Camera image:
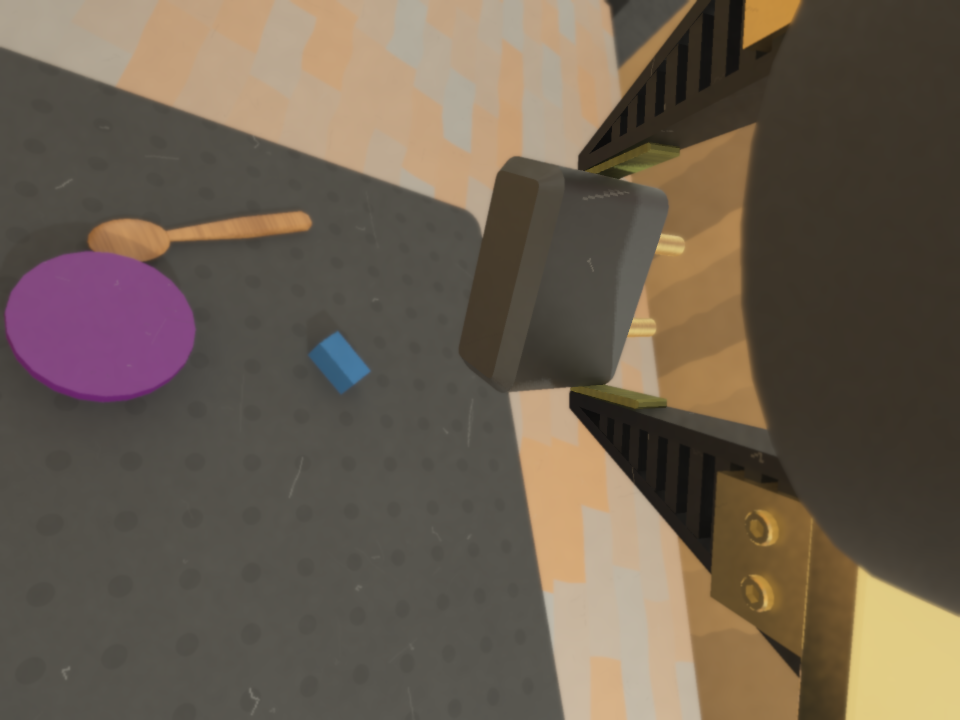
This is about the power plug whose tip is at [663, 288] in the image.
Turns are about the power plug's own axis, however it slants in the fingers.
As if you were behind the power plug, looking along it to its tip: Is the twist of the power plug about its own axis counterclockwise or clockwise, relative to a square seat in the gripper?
Clockwise
